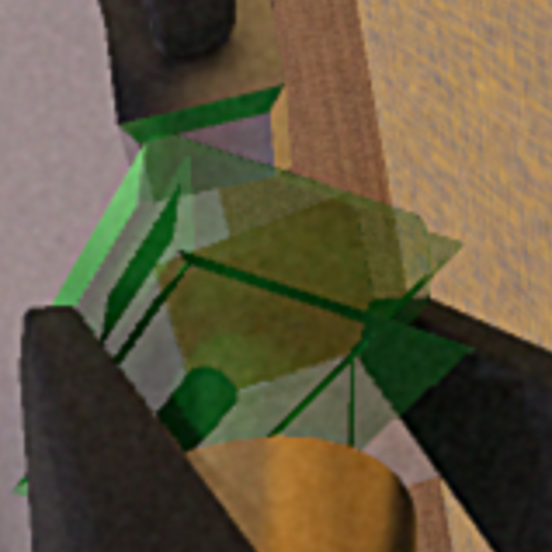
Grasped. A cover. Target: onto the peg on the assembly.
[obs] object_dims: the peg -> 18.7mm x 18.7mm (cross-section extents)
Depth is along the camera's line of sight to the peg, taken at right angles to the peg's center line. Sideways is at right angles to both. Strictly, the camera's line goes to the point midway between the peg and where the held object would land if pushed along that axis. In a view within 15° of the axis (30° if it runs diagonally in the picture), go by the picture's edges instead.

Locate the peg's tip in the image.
(208, 160)

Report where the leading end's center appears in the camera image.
(223, 269)

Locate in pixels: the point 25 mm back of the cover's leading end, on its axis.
(207, 438)

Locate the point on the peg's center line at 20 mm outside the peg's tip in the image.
(231, 305)

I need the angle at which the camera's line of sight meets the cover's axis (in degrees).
44 deg

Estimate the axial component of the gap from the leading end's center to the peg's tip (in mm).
18.0 mm

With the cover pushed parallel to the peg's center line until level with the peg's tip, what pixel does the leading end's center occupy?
(202, 135)

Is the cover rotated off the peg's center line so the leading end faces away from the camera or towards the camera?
Away

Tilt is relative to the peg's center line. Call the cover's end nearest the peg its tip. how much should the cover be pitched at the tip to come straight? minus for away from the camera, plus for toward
+21°

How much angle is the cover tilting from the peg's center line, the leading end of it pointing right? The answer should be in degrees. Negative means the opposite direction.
9

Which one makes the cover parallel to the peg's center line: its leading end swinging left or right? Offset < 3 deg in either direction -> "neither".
Left

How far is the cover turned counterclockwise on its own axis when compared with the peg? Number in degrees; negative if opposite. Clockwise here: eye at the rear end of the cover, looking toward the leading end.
-32

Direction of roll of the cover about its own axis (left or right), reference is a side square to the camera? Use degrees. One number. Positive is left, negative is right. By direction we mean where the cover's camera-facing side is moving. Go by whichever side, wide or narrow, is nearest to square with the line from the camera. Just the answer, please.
-24

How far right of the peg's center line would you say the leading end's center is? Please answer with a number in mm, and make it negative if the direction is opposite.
-0.3

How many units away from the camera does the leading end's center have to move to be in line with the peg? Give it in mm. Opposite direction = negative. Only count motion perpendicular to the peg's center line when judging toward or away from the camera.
5.9

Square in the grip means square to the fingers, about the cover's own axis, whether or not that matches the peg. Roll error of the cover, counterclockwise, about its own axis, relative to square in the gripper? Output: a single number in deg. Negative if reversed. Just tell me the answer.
-13
